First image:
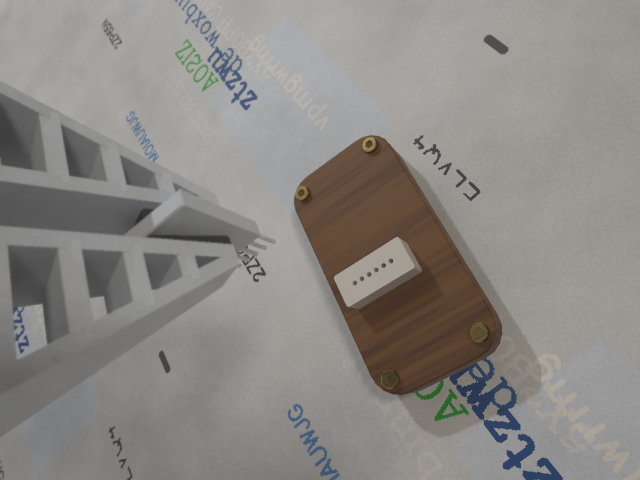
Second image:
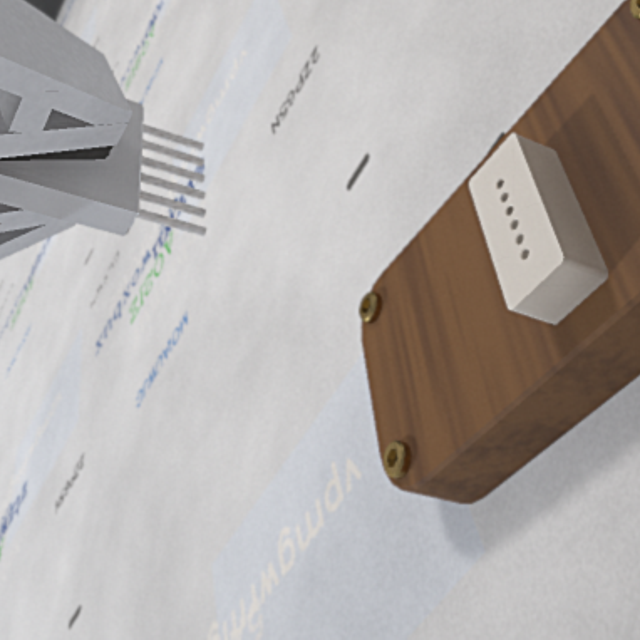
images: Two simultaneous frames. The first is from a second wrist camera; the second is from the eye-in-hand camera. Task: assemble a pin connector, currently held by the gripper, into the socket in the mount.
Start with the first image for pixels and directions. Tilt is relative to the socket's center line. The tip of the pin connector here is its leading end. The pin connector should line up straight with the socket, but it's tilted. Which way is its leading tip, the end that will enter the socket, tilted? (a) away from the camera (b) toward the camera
b
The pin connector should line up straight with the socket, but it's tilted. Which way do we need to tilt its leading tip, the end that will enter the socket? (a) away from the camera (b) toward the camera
a
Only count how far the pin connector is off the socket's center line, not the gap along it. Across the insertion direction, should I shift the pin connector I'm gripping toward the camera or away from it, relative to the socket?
I should shift it toward the camera.
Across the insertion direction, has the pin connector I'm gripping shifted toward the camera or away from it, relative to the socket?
It has shifted away from the camera.
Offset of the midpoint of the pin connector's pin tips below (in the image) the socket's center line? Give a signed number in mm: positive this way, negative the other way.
7
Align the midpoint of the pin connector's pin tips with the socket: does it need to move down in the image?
no
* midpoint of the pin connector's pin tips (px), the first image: [252, 257]
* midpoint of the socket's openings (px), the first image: [372, 272]
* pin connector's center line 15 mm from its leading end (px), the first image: [204, 241]
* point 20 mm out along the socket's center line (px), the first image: [342, 259]
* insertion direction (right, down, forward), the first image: [0.48, 0.22, 0.85]
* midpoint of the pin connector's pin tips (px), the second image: [203, 187]
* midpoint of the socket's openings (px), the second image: [511, 217]
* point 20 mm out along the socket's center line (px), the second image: [382, 168]
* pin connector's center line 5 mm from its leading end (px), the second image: [158, 174]
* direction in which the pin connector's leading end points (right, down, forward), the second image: [0.89, 0.29, 0.36]
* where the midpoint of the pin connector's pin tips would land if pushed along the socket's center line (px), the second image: [522, 295]
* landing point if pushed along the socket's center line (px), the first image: [338, 284]
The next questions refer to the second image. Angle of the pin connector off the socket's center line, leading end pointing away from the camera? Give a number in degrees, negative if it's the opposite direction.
-0.3
